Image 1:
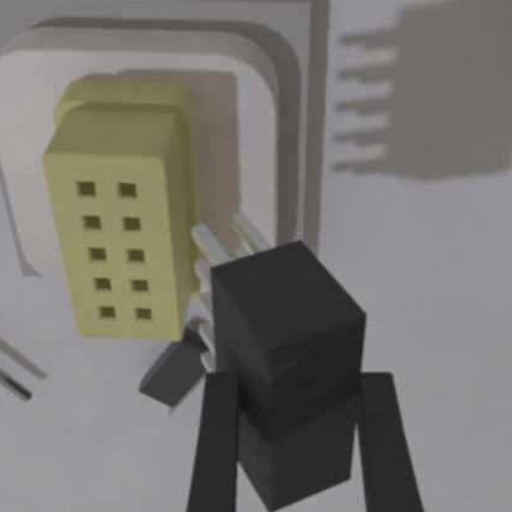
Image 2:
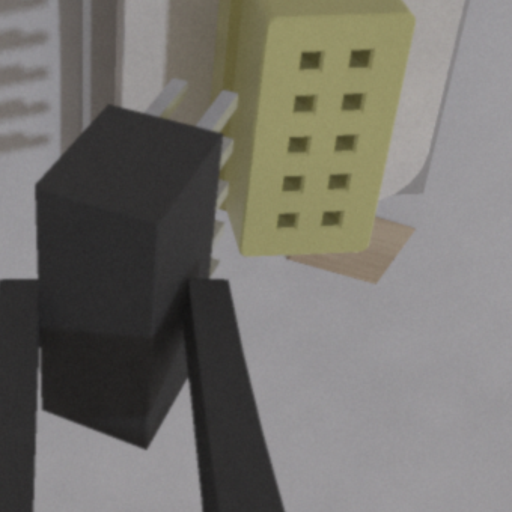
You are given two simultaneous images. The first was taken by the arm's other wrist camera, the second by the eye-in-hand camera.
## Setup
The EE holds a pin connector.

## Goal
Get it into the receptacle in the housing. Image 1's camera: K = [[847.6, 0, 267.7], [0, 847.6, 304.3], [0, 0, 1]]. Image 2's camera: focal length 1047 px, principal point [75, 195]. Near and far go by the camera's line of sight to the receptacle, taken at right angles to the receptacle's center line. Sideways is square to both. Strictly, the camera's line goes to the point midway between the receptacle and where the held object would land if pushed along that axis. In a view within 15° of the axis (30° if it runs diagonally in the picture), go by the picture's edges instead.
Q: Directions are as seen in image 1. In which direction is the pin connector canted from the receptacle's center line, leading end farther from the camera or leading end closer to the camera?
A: Farther
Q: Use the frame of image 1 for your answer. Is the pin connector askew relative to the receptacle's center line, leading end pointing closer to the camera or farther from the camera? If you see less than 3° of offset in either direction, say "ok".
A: Farther
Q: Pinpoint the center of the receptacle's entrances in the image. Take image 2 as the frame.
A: [321, 145]
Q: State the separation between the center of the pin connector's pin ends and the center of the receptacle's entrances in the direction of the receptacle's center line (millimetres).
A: 9
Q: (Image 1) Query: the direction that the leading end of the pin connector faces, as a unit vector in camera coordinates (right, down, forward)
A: [-0.45, -0.59, 0.67]
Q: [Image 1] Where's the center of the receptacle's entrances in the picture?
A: [117, 256]
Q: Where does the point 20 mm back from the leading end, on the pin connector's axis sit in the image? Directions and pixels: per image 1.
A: [266, 355]
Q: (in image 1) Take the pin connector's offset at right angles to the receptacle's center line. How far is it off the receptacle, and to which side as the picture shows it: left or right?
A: 22 mm to the right
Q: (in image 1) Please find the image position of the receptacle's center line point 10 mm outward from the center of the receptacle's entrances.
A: [106, 287]
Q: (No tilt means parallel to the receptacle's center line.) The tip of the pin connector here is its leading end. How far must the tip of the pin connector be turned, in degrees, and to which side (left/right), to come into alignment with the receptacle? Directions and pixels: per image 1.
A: 29 degrees, right
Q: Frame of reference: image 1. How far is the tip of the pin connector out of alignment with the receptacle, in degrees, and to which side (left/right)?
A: 29 degrees, left
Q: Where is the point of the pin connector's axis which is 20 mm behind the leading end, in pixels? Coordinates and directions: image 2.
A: [147, 250]
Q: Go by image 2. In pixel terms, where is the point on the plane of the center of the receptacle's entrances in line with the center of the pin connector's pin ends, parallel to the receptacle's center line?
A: [188, 148]
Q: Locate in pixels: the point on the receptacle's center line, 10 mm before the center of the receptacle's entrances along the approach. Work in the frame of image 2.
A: [337, 179]
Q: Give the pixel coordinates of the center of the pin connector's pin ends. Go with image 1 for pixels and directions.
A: [221, 291]
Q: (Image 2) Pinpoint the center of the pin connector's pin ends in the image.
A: [197, 179]
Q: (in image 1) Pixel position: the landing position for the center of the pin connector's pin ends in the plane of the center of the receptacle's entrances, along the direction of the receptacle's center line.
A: [226, 262]
